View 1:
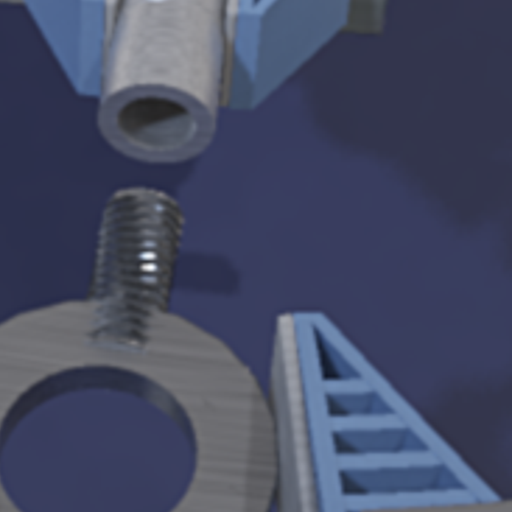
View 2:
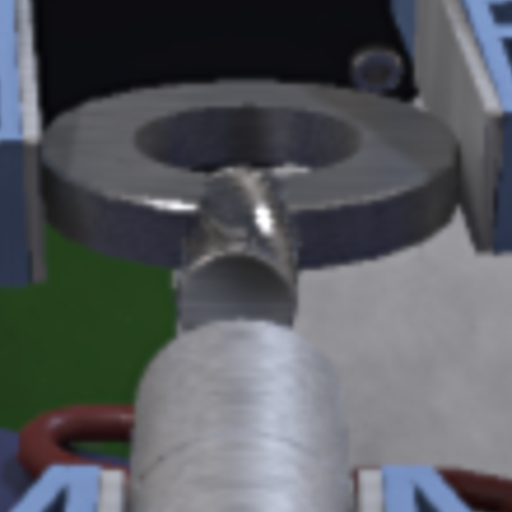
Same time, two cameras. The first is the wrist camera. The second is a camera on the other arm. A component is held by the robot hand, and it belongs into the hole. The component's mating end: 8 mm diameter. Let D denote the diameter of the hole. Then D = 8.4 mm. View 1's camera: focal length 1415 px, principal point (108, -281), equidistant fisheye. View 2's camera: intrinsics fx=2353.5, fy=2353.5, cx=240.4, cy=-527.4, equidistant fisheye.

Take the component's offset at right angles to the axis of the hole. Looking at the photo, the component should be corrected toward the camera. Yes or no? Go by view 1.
No

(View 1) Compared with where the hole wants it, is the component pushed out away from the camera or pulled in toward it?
Pulled in

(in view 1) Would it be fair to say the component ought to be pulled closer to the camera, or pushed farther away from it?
pushed

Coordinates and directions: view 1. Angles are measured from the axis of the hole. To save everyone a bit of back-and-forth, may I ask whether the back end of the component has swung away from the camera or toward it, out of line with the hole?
Away
